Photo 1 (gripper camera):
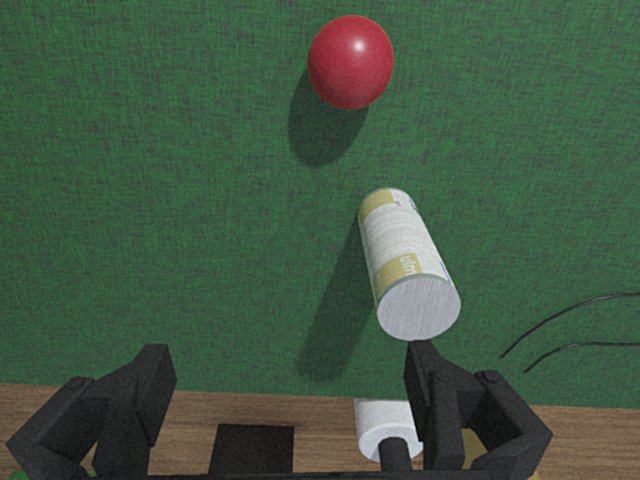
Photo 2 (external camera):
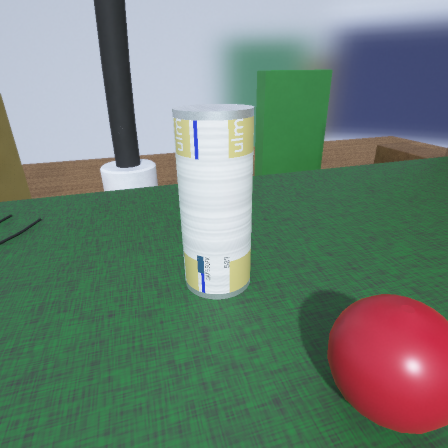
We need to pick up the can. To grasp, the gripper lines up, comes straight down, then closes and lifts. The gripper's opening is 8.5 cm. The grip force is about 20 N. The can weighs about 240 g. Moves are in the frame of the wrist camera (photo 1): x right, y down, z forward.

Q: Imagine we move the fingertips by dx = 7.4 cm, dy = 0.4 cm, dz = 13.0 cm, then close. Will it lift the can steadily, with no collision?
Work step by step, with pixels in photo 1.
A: Open fingertips: (349, 310) and (471, 309)
Their height above the table: 11.9 cm
Way in: clear.
The fingers overlap it by 1.5 cm from their tips.
Width at the pads: 5.1 cm
Once gripped, the pads press on it about 10° from head-on.
Weight: about 240 g
Center of mass: (399, 253), 1.3 cm horizontally from the middle of where it's gripped
The pads can hold that.
Answer: Yes

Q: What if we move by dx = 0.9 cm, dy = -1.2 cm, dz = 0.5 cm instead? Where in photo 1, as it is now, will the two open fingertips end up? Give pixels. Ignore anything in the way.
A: (201, 325) and (425, 322)

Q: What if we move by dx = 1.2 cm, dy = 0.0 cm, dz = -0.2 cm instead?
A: (205, 364) and (441, 360)

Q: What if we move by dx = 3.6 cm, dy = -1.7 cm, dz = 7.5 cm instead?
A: (288, 289) and (441, 287)

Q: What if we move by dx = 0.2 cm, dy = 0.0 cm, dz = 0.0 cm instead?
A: (179, 362) and (411, 358)

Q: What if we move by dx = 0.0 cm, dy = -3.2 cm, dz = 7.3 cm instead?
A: (222, 263) and (376, 261)

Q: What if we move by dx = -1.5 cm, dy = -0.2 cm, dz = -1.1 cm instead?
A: (117, 366) and (368, 362)

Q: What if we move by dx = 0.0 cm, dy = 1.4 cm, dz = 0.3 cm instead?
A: (175, 398) and (403, 394)
